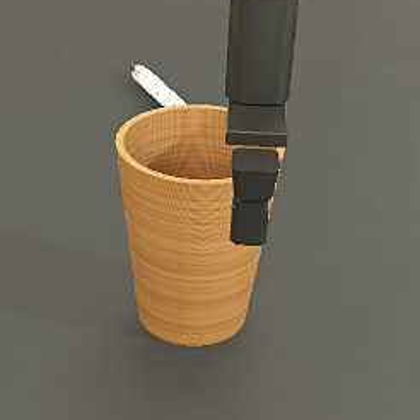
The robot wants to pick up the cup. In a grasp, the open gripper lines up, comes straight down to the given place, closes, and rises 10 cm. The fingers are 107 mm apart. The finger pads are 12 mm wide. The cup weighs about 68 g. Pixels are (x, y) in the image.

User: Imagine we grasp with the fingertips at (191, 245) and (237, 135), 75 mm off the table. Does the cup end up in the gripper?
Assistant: Yes
